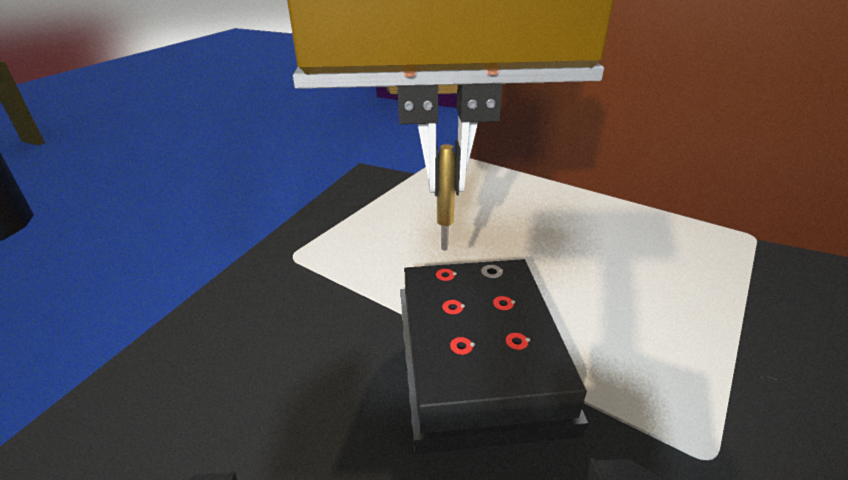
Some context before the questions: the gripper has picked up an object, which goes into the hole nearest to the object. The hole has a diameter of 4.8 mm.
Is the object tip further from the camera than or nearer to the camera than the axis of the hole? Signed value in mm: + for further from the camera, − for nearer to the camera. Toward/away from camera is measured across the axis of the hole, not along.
1.1
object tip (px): x=444, y=249
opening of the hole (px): x=445, y=274
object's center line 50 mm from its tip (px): x=446, y=165
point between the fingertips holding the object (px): x=445, y=190
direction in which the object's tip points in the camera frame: [0.01, 0.82, 0.57]
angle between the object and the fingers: 0 deg
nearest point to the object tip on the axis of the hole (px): x=446, y=250
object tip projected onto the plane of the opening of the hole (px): x=443, y=273
